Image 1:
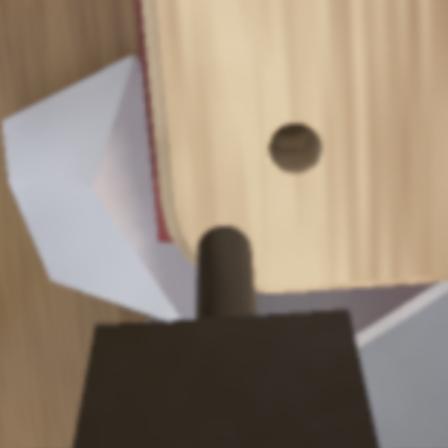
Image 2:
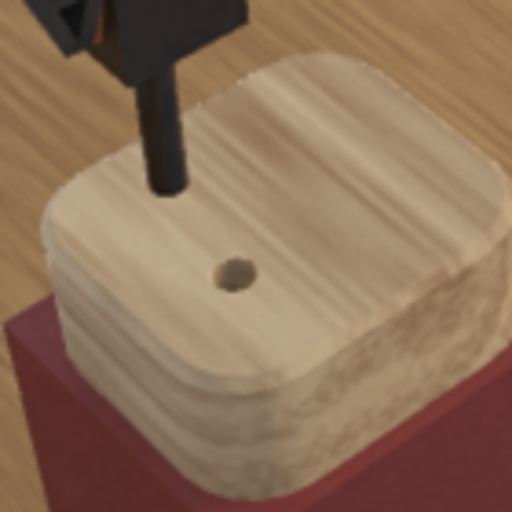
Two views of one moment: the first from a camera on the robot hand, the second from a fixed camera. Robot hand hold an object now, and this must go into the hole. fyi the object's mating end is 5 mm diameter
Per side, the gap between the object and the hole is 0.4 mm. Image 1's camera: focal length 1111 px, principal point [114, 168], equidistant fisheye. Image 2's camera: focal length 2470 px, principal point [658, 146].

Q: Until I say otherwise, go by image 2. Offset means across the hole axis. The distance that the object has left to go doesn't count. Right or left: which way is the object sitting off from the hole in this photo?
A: left
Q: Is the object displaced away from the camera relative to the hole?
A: No
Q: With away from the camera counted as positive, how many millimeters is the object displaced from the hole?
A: -4.7 mm
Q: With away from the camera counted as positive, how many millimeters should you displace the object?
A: 4.7 mm
